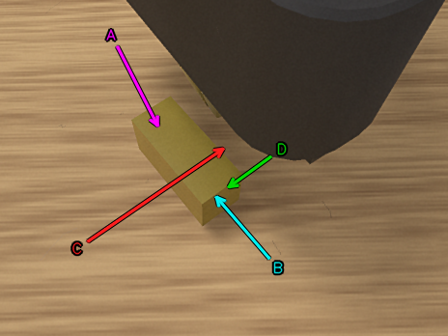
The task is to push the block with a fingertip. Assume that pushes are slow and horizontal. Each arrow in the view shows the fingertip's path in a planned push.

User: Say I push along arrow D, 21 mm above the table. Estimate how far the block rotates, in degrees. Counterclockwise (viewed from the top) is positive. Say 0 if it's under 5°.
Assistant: -20
